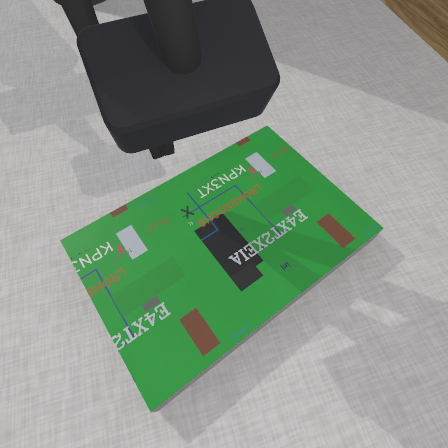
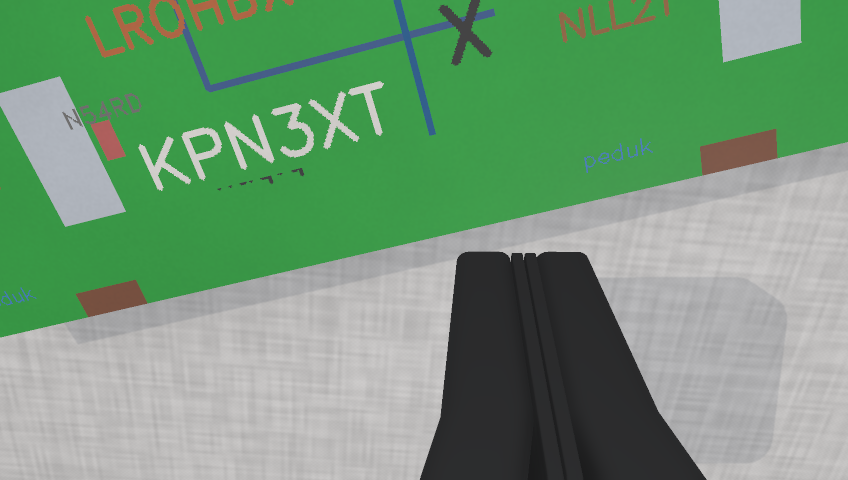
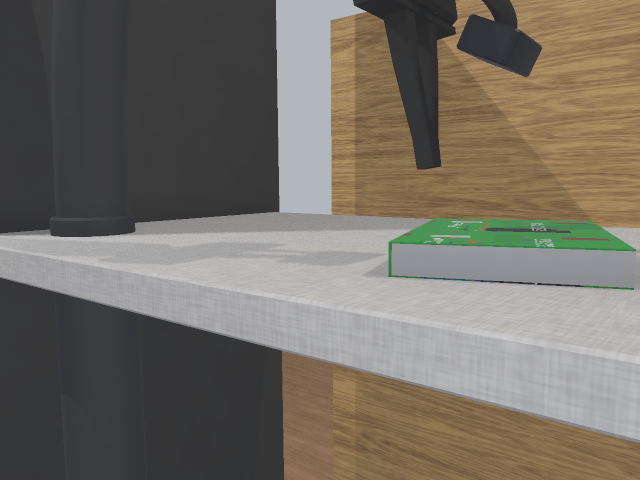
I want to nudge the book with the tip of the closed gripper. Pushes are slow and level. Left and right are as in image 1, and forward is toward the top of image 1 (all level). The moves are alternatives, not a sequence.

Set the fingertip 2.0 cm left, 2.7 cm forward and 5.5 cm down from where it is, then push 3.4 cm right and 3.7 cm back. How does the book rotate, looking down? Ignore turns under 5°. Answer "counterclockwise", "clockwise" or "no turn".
no turn

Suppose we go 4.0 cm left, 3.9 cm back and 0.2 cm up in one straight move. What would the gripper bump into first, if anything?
Nothing

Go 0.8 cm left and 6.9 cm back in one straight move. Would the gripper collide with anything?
No
